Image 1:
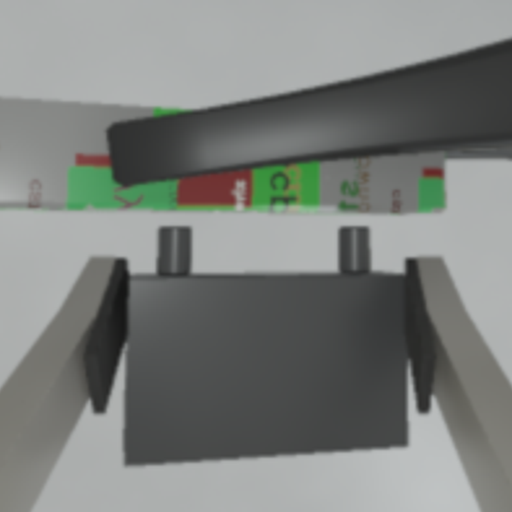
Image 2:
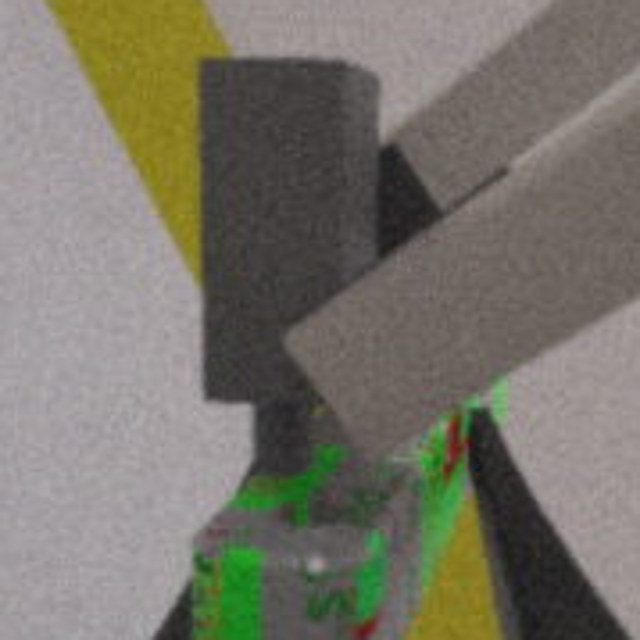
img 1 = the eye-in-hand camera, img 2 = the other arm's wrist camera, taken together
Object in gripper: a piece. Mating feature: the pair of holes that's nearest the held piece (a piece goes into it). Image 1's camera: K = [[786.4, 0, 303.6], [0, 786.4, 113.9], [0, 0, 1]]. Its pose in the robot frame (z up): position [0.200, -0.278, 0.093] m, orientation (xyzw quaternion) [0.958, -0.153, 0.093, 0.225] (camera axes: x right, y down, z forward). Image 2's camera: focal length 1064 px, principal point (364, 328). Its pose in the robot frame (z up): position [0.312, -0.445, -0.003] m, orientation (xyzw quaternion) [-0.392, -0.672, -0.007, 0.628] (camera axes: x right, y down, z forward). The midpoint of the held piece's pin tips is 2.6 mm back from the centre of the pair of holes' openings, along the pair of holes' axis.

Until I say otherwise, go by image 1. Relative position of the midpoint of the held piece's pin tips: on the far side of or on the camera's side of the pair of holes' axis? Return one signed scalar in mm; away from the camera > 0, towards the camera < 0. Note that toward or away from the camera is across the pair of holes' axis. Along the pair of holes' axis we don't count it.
5
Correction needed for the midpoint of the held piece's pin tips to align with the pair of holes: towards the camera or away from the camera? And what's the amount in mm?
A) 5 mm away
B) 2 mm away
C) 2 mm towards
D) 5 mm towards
D
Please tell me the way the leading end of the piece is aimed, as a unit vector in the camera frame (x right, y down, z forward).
[0.00, -0.99, 0.15]
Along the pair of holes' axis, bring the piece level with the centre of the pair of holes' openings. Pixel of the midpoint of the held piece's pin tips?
(267, 213)
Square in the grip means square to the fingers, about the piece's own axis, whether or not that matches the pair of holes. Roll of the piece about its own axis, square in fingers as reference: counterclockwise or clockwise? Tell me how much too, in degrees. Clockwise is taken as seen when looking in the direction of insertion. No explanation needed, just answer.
Clockwise, 14°
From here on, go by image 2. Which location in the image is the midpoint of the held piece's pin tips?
(306, 418)
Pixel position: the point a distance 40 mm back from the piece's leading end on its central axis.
(307, 101)
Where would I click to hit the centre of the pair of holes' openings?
(352, 456)
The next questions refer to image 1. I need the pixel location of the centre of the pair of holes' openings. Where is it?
(306, 212)
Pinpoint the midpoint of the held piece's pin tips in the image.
(267, 226)
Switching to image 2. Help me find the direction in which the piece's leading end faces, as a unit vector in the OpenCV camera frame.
[-0.02, 0.98, 0.21]
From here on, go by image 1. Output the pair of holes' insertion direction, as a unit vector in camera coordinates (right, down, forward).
[0.00, -0.99, 0.15]
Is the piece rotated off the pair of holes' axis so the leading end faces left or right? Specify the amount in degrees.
0°
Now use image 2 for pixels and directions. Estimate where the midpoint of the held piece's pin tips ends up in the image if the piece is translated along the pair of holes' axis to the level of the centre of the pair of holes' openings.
(306, 437)
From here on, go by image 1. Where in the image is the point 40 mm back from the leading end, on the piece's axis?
(265, 427)
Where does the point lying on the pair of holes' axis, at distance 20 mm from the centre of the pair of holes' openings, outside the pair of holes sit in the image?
(306, 314)
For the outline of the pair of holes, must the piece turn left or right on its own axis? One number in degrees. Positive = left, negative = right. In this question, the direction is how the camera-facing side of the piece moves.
-10
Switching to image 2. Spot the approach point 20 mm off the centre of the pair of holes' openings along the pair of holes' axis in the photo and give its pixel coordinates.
(355, 296)
